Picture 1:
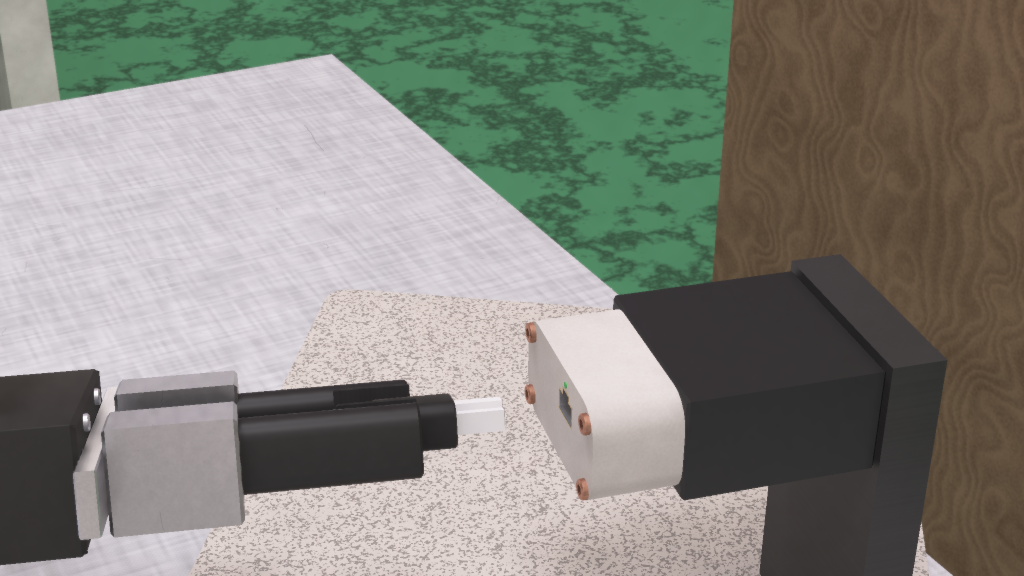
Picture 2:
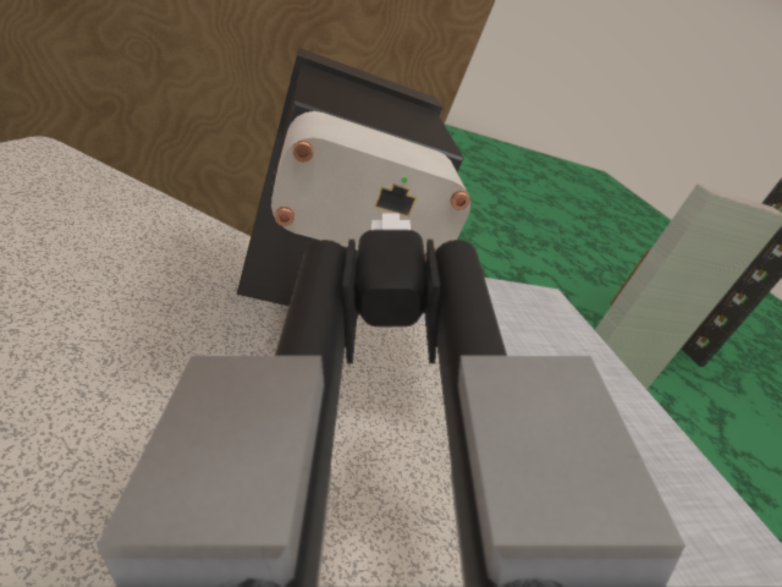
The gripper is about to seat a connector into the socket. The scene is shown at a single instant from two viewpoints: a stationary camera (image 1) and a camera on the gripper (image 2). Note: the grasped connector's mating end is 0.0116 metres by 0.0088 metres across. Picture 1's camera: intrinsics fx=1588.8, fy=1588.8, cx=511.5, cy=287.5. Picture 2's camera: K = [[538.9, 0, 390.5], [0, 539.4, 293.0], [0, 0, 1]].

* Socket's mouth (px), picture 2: [395, 202]
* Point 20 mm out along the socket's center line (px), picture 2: [402, 229]
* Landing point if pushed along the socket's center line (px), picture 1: [562, 406]
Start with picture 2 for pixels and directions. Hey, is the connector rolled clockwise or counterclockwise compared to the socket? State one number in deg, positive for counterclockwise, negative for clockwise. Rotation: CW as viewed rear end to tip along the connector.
20
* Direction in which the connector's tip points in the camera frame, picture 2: [0.00, -0.53, 0.85]
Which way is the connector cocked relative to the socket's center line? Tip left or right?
Right
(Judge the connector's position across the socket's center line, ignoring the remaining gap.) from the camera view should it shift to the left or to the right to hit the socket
to the right
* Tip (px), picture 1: [502, 415]
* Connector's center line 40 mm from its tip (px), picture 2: [391, 299]
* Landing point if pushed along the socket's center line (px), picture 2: [385, 203]
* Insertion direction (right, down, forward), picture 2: [-0.10, -0.56, 0.82]
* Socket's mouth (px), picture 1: [565, 408]
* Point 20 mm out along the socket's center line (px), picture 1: [502, 418]
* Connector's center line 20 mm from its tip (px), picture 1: [437, 421]
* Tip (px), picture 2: [391, 229]
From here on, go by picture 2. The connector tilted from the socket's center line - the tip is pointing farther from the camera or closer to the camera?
Farther
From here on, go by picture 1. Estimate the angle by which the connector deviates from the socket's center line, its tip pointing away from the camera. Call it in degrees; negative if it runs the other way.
-5
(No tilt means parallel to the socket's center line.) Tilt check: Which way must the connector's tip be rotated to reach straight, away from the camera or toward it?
The tip must be rotated 5° away from the camera.
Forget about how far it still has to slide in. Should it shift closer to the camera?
Yes
